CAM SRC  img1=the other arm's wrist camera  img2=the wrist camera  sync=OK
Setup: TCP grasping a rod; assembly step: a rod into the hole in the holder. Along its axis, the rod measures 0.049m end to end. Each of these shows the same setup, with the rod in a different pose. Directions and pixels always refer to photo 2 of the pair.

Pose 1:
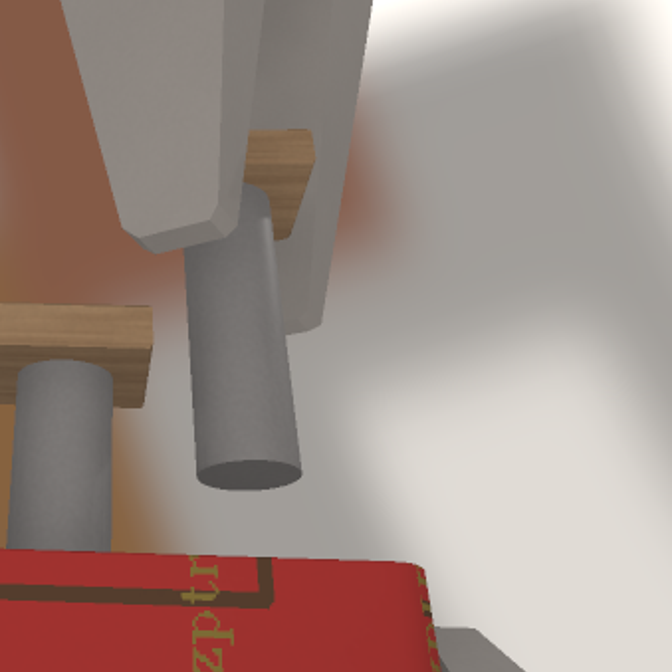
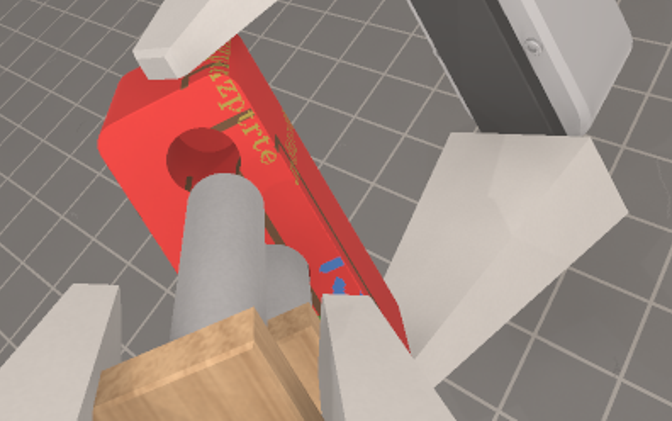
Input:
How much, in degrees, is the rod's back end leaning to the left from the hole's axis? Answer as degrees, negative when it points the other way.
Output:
0
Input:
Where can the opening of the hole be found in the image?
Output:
(203, 161)
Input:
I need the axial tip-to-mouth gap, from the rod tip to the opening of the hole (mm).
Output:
12 mm

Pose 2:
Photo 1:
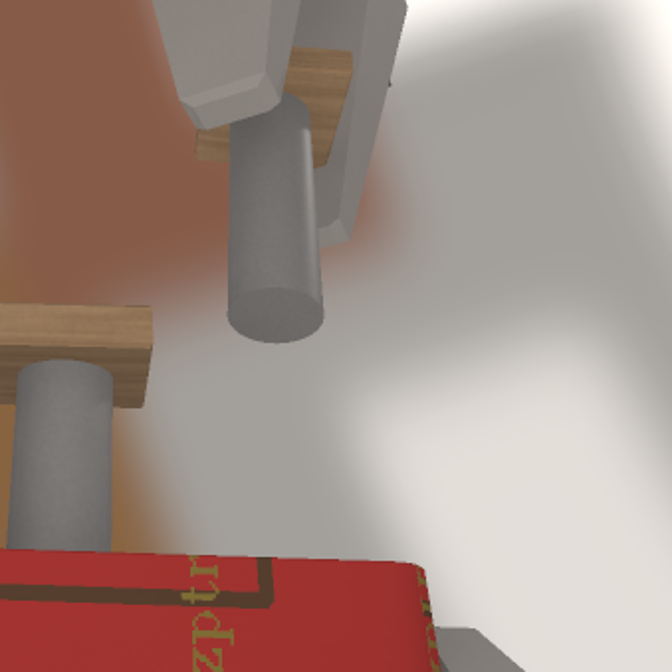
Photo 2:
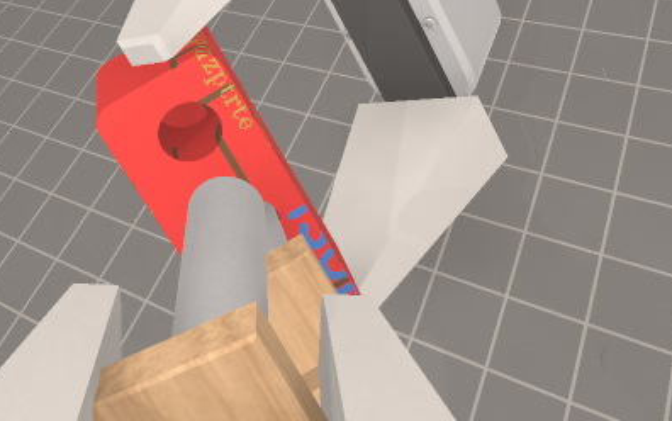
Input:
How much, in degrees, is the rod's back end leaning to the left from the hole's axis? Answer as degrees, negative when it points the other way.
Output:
11
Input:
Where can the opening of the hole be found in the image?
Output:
(190, 131)
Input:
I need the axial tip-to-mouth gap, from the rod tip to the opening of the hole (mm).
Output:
36 mm

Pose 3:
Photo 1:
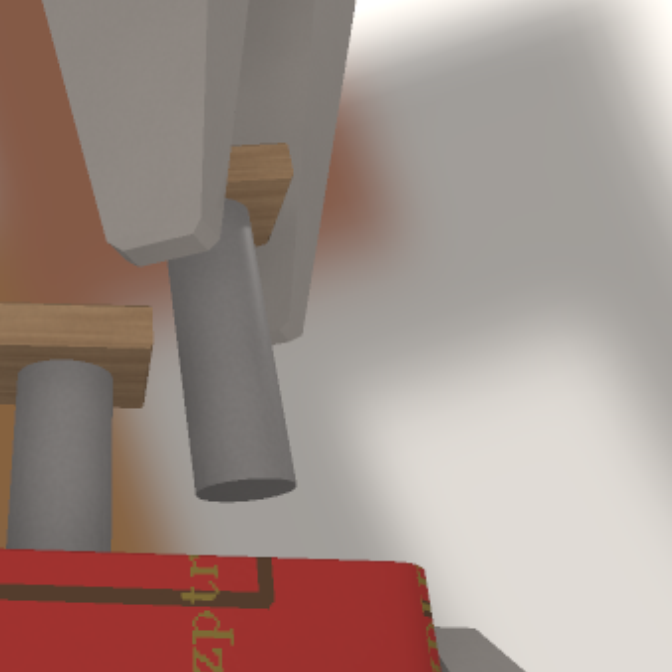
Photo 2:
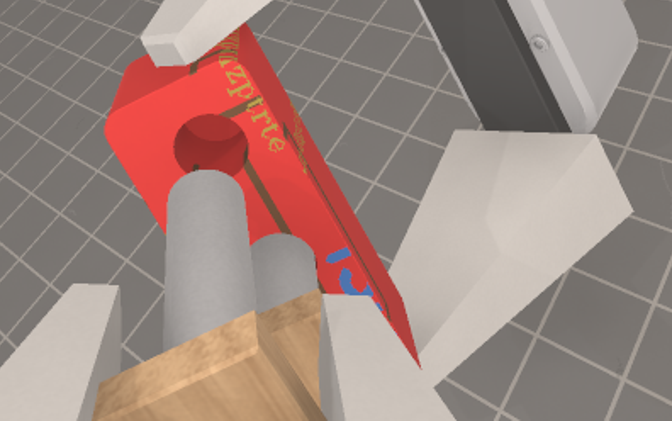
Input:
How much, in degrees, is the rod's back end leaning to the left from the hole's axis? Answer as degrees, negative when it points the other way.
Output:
-5
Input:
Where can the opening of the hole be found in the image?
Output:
(211, 148)
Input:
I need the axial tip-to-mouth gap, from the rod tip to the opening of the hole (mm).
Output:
12 mm

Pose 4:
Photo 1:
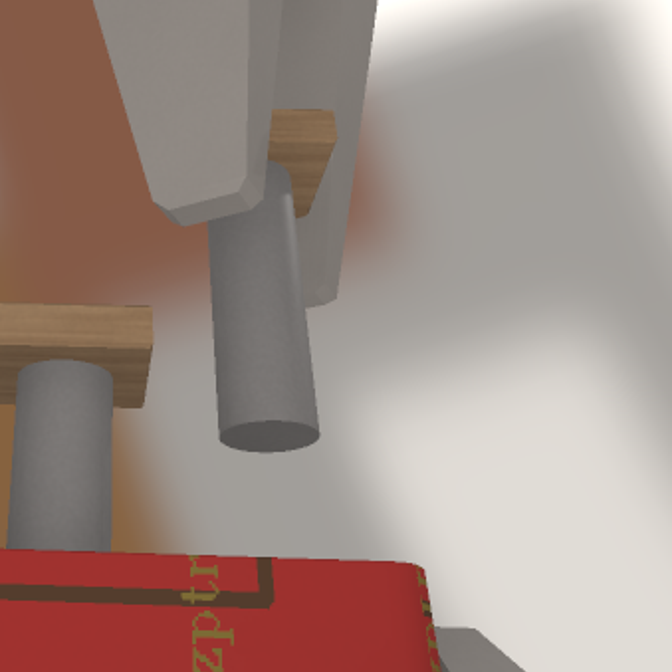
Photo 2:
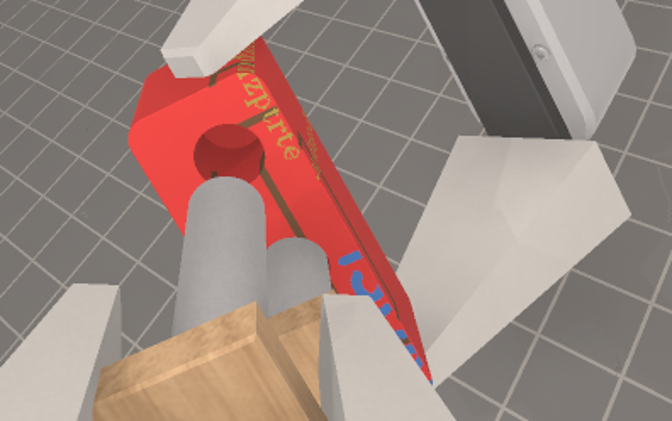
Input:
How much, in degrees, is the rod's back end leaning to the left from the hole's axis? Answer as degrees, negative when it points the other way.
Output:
0
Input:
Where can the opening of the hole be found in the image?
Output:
(229, 156)
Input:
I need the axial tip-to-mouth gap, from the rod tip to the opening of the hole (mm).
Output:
19 mm

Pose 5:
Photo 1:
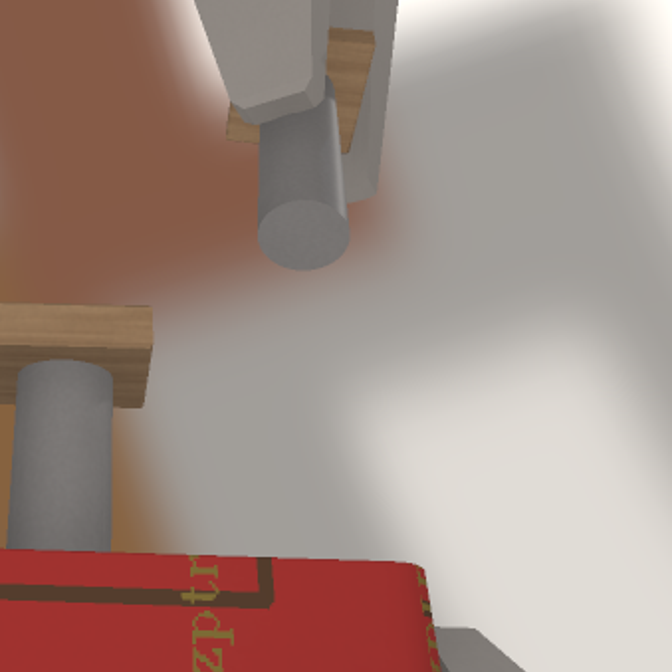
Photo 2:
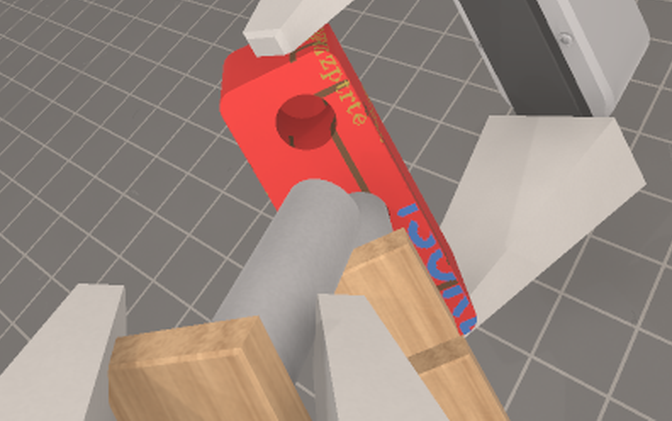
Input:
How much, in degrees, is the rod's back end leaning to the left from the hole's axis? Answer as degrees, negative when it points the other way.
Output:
22
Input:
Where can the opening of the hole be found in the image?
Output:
(306, 122)
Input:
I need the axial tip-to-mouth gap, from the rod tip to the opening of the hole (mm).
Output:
49 mm
